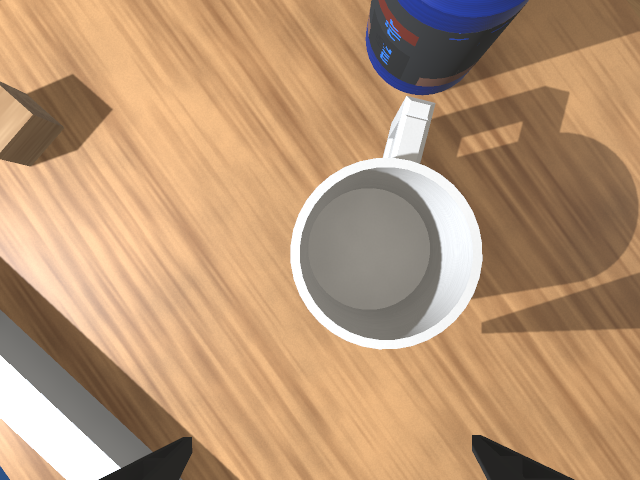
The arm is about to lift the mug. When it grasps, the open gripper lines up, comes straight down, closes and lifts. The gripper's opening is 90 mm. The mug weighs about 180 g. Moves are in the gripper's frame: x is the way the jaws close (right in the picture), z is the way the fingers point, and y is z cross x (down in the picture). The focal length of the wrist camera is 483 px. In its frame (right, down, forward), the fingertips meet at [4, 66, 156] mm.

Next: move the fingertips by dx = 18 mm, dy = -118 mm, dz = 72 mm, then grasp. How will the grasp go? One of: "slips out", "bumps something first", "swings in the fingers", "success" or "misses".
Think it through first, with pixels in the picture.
Open fingertips: [268, 127] and [460, 124]
Their height above the table: 33 mm
Way in: clear.
The fingers overlap it by 35 mm from their tips.
Width at the pads: 12 mm
Once gripped, the pads press on it head-on.
Weight: about 180 g
Center of mass: [377, 237], 55 mm horizontally from the middle of where it's gripped
The pads can hold that.
Answer: success
